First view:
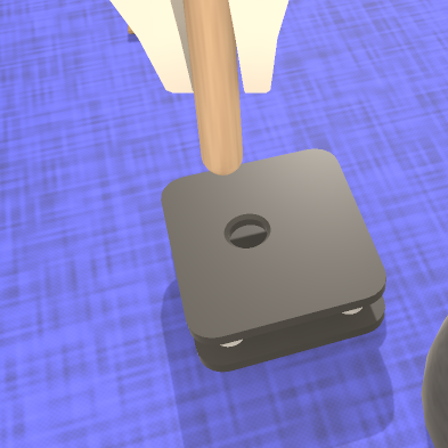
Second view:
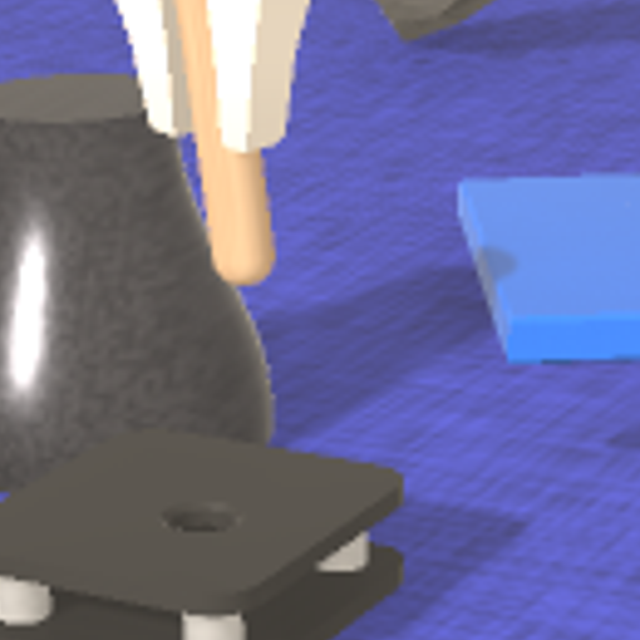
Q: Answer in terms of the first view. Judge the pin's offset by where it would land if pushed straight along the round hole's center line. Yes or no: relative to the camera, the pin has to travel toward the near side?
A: No
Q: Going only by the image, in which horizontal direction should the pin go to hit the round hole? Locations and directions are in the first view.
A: Rightward
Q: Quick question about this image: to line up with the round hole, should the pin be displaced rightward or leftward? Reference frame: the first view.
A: It should be displaced rightward.
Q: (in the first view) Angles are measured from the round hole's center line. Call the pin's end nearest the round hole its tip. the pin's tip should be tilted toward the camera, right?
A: no
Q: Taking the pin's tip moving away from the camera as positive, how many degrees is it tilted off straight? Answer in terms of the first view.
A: -3°
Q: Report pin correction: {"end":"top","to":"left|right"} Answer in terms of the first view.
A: {"end":"top","to":"left"}
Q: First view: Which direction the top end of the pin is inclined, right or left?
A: It is inclined to the right.
